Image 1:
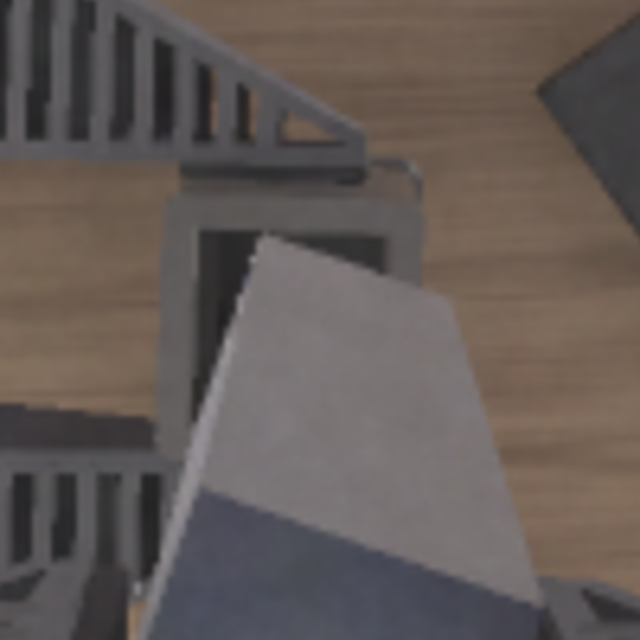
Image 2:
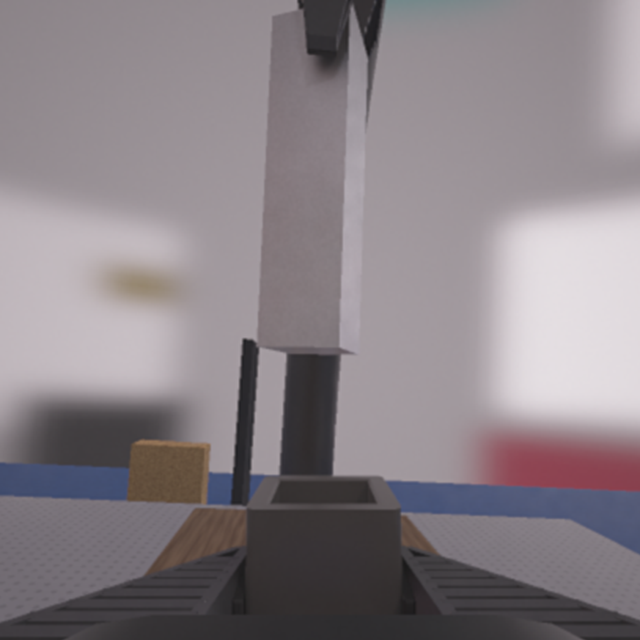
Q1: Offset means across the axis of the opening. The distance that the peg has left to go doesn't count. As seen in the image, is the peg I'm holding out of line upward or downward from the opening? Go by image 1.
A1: upward
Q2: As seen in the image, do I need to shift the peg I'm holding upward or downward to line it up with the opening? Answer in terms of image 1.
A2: downward
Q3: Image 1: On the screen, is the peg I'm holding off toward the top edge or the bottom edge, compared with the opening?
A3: top
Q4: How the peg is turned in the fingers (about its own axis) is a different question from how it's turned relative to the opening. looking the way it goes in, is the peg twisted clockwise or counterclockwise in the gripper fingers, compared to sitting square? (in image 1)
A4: clockwise
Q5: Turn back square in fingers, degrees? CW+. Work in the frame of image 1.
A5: -17°
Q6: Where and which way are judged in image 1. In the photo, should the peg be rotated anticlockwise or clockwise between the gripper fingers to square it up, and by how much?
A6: It should be rotated 17° anticlockwise between the fingers.
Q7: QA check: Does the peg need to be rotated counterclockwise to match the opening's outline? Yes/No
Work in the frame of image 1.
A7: Yes
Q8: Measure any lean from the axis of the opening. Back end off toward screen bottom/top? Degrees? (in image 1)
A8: Toward screen bottom, 2°
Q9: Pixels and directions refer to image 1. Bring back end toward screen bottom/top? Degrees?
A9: Toward screen top, 2°
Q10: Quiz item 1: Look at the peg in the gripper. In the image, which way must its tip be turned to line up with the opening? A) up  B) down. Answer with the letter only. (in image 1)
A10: B
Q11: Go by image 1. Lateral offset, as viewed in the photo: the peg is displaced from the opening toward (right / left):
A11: Right
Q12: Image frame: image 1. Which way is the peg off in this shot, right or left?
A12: It's off to the right.
